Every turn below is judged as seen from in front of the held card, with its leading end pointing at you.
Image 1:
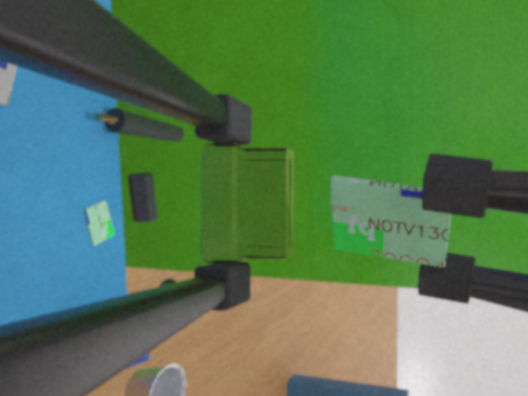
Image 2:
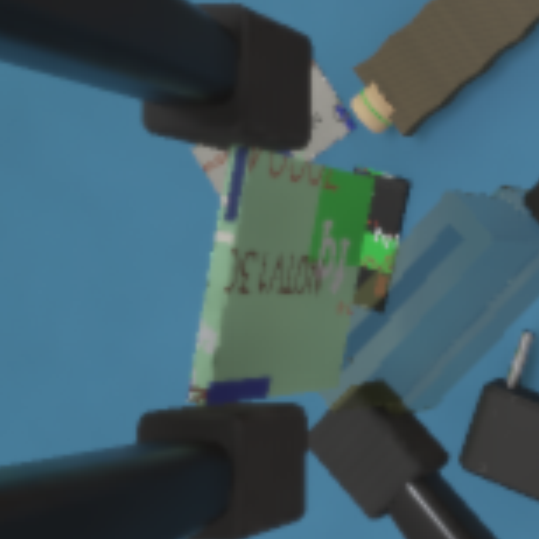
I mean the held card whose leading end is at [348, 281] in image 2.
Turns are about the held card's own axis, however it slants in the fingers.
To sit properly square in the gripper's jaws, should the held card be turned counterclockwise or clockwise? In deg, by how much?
10 degrees clockwise
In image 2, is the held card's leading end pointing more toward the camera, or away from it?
Away
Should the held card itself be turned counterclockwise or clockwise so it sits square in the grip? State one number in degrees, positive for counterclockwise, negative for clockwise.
-10
